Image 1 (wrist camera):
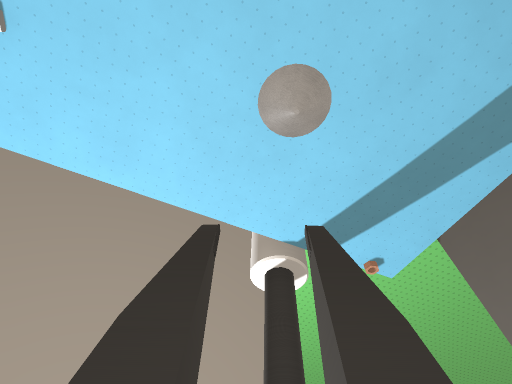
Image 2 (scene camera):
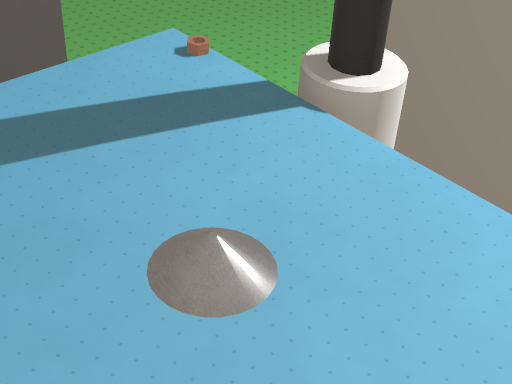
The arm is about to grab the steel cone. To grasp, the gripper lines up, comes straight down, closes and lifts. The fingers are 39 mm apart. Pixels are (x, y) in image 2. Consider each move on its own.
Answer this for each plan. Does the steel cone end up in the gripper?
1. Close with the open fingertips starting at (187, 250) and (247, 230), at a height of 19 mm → No.
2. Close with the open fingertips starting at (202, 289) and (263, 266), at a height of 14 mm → No.
